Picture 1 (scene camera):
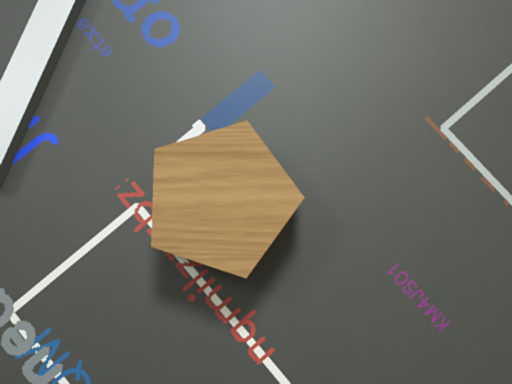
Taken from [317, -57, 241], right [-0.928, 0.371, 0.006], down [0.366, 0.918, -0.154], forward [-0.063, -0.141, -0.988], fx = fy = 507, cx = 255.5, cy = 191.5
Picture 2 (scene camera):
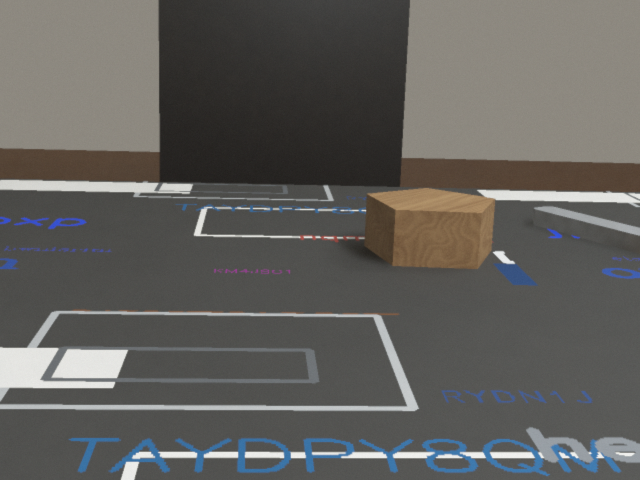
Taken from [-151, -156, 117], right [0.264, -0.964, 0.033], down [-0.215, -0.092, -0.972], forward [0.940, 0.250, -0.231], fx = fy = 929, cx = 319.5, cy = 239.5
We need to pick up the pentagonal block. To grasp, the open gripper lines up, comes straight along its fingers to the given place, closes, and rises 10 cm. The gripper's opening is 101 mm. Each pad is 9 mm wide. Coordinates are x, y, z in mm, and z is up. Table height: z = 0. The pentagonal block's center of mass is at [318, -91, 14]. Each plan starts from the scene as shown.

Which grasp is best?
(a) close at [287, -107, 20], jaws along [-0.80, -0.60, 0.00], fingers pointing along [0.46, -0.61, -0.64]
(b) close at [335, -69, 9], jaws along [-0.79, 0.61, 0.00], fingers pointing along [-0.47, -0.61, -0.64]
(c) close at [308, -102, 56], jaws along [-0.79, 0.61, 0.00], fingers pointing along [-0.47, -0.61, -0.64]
(b)

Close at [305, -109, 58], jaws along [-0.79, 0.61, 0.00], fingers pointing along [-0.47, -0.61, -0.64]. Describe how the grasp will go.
The fingers miss it, and close on air.

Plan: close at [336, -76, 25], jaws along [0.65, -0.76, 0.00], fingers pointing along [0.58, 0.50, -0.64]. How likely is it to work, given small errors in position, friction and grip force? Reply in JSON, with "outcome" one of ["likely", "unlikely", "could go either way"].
{"outcome": "unlikely"}

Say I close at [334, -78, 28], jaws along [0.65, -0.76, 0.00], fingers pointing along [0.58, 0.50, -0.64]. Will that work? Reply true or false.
false

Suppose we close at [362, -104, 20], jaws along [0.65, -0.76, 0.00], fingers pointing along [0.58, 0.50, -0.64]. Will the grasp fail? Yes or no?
Yes

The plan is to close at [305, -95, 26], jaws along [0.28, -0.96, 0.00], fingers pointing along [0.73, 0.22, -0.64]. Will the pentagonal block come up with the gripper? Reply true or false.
true

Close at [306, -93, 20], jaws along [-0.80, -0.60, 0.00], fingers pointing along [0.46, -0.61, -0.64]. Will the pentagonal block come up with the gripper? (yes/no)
yes

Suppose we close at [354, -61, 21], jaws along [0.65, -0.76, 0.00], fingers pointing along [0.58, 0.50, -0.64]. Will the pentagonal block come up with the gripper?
No

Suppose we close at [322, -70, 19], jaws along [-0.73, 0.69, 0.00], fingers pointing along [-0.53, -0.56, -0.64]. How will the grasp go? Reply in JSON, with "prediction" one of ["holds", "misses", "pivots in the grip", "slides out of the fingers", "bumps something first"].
{"prediction": "holds"}

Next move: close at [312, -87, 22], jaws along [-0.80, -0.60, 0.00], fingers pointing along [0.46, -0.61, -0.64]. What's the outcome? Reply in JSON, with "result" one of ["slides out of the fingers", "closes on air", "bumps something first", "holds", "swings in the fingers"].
{"result": "holds"}

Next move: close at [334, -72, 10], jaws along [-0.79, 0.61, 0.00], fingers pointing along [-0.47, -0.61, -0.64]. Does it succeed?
Yes
